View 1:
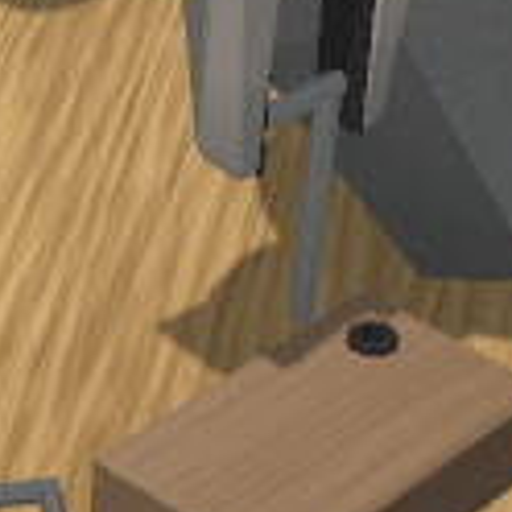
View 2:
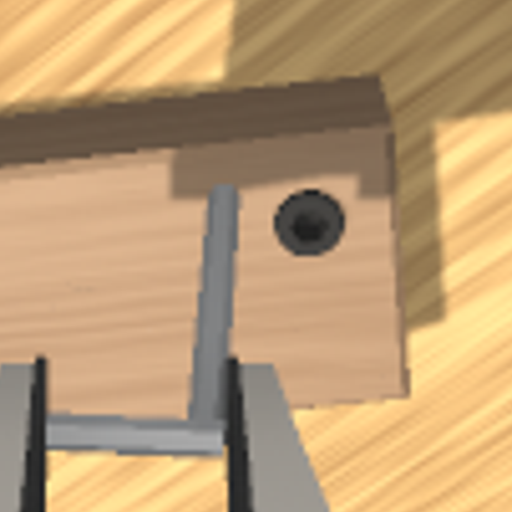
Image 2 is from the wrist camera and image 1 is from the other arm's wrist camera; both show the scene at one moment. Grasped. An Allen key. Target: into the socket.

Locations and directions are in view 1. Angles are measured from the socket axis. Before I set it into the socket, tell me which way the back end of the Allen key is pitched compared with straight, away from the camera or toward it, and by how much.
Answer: Toward the camera by 7.9°
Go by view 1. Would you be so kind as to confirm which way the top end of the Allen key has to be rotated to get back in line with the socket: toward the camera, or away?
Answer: Away
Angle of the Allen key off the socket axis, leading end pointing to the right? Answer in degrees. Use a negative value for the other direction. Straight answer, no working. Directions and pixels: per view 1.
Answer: -1.8
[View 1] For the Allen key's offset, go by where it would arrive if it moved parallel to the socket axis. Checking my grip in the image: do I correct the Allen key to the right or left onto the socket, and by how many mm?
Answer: Right, 9.9 mm
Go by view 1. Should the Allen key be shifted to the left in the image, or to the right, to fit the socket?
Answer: It should be shifted to the right.
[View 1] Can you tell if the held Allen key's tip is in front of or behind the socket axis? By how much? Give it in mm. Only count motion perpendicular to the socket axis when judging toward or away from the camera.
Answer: 3.0 mm in front
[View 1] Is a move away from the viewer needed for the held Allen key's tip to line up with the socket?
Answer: Yes
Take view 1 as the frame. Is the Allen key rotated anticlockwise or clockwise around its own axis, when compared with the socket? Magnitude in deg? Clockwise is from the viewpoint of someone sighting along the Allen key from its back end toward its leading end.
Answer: Hard to tell from this view: somewhere between 17.0° clockwise and 23.0° anticlockwise. A closer look or another angle would help.
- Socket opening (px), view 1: [373, 333]
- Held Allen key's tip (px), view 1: [300, 319]
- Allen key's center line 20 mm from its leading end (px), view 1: [315, 201]
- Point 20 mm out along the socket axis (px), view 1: [387, 204]
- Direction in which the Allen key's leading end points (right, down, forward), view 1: [-0.08, 0.61, 0.79]
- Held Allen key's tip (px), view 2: [224, 195]
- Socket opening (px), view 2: [310, 227]
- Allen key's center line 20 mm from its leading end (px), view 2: [214, 314]
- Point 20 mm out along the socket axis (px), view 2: [326, 324]
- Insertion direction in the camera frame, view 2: [0.00, -0.48, 0.88]
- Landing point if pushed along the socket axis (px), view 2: [222, 181]
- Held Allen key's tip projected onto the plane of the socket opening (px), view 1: [298, 339]
